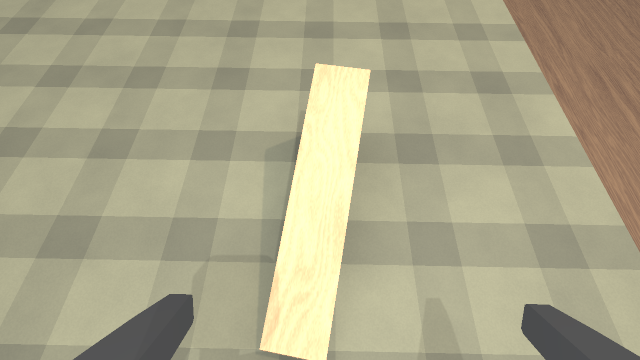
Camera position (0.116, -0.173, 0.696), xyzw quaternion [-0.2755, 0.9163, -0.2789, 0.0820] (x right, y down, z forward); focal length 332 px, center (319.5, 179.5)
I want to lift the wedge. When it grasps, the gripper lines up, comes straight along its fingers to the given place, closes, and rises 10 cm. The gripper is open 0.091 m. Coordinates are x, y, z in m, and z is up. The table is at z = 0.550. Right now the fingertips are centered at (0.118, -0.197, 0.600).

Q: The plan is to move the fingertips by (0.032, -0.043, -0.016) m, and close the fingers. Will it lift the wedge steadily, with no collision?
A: No.

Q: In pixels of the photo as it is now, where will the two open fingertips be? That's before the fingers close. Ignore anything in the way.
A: (224, 179) and (448, 185)

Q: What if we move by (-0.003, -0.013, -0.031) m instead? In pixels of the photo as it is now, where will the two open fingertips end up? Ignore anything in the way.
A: (251, 301) and (497, 308)

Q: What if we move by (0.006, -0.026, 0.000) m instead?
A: (240, 225) and (526, 232)

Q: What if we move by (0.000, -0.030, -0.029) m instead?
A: (272, 257) and (504, 264)

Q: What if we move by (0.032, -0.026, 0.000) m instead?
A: (181, 186) and (446, 193)

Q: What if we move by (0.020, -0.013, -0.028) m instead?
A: (203, 265) and (441, 272)

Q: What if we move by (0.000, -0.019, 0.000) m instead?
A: (238, 252) and (539, 260)

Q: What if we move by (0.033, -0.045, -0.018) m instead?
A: (229, 176) and (448, 182)
